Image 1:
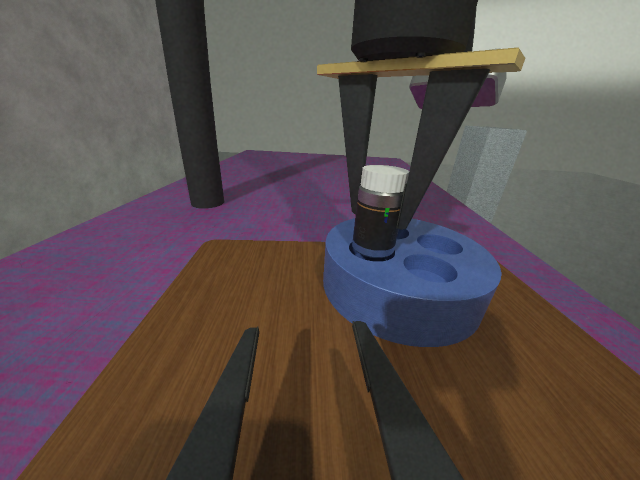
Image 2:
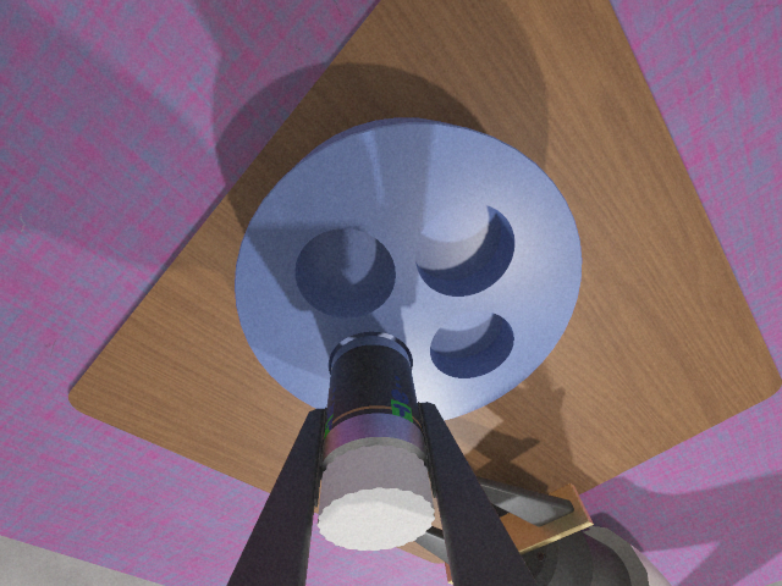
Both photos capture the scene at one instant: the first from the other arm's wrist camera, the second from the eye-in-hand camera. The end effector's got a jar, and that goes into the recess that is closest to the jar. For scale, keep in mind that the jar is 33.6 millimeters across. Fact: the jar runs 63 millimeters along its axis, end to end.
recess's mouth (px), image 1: [371, 249]
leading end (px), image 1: [372, 248]
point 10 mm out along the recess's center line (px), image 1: [373, 238]
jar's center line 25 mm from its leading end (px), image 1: [377, 220]
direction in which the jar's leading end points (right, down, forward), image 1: [-0.05, 0.89, 0.46]
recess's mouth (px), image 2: [371, 366]
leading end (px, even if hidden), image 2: [371, 364]
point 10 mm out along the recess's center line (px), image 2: [371, 382]
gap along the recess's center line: 0.2 mm
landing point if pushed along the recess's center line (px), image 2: [370, 363]
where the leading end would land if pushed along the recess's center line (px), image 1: [372, 248]

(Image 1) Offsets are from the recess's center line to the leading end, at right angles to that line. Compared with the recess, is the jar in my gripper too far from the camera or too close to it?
It's too far from the camera.

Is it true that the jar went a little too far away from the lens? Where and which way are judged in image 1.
Yes

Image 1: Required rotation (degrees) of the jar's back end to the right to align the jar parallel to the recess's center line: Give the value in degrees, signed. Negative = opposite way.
0

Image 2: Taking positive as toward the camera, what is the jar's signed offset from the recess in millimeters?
+1.3 mm

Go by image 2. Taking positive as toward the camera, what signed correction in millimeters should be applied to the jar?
-1.3 mm
